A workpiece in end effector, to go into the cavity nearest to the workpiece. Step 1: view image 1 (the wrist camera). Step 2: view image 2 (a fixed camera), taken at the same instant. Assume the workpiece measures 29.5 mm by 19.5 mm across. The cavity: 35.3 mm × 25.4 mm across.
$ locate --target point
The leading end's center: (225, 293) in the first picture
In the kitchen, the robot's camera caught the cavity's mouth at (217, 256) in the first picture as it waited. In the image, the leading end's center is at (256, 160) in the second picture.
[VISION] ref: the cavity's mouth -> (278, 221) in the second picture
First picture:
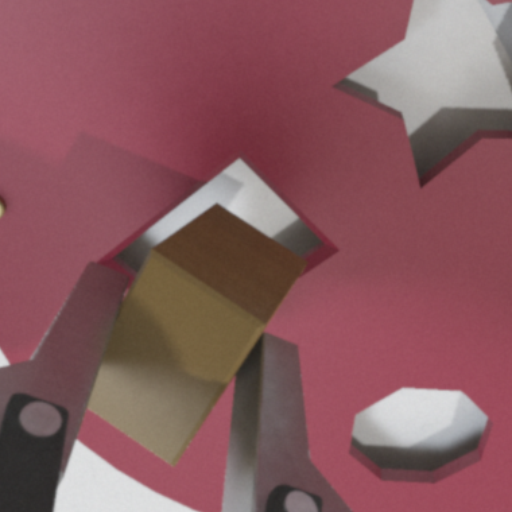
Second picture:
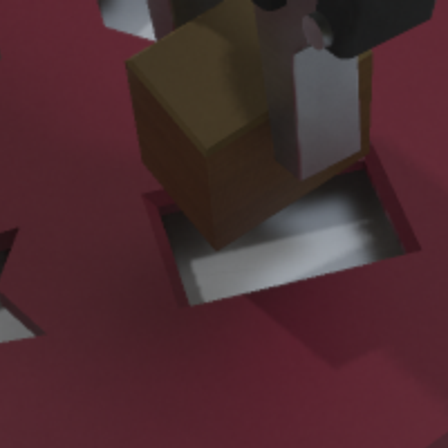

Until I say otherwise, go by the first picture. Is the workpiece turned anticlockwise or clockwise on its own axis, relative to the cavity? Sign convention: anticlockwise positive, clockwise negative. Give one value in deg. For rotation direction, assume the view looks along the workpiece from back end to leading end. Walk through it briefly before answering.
Across its leading end, its midline runs from (185, 267) to (265, 320)
Matched to the cavity, that would run from (195, 255) to (254, 331)
So it's rolled about 21° anticlockwise
Final answer: 21
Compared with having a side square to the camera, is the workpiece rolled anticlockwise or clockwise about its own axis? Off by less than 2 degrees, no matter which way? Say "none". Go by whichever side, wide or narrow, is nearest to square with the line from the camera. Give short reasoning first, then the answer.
Across its leading end, its midline runs from (185, 267) to (265, 320)
Square to the camera, that would run from (189, 261) to (261, 326)
So it's rolled about 10° anticlockwise
Final answer: Anticlockwise
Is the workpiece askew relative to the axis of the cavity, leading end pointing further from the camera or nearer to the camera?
Further
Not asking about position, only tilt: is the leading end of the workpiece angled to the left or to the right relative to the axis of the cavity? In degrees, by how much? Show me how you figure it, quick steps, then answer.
Leading end at (225, 293)
20 mm back along its center line: (184, 339)
If it were straight, that would be at (214, 371)
The difference has a component of 34.8 px to the left
At about 6.27 px/mm, that's 34.8 / 6.27 = 5.6 mm
Its back end leans asin(5.6 / 20) = 16° that way, so its leading end points to the right
Final answer: Right, 16 degrees
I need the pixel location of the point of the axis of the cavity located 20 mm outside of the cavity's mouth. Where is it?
(206, 323)
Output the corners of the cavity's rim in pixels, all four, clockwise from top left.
(109, 263), (238, 163), (326, 249), (198, 336)
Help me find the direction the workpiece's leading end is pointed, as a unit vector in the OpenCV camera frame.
[0.23, -0.26, 0.94]
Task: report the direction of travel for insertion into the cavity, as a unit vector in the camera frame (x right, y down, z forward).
[0.00, -0.53, 0.85]
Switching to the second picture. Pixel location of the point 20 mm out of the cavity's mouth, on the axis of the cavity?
(264, 120)
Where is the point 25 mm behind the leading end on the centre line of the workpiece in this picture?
(250, 69)
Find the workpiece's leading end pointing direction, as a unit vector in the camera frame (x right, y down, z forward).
[-0.07, 0.34, 0.94]
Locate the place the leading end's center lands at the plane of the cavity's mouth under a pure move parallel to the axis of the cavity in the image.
(265, 217)
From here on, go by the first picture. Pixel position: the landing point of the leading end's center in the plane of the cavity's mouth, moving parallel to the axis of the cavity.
(230, 257)
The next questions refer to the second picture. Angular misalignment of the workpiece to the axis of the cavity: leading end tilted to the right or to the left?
Left
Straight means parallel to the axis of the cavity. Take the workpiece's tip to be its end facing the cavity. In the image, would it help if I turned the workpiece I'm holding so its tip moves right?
Yes
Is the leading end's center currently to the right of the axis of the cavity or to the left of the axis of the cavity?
Left
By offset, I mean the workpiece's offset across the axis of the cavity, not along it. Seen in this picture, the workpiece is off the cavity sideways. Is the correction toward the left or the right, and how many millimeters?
Toward the right, 2.1 mm
